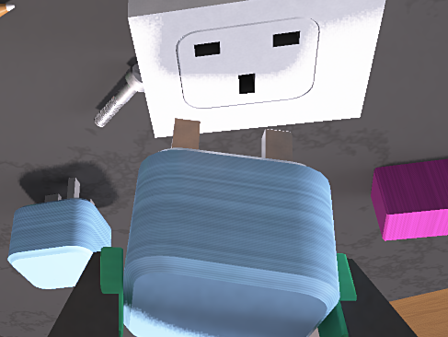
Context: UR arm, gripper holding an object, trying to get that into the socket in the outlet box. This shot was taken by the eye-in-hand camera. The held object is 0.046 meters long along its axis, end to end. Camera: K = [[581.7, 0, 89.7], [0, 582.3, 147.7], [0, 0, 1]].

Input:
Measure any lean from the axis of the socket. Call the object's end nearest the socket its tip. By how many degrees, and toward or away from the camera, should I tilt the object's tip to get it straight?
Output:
2 degrees, toward the camera.
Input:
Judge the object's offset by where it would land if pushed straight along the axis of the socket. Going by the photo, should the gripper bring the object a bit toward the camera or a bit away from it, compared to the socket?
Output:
A bit away from the camera, 6 mm.
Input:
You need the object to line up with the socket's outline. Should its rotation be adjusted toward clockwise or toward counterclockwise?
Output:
It should be adjusted toward counterclockwise.
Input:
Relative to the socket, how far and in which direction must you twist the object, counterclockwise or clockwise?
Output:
Twist it 12° counterclockwise.
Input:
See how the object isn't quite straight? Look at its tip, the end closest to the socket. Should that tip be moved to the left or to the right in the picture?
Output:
Left
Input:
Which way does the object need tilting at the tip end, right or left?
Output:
Left
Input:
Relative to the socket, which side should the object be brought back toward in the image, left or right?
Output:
Right
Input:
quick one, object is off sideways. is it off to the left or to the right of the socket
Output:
to the left
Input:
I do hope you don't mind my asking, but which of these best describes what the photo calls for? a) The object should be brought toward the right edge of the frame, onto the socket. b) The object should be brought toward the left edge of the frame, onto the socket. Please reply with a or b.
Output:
a
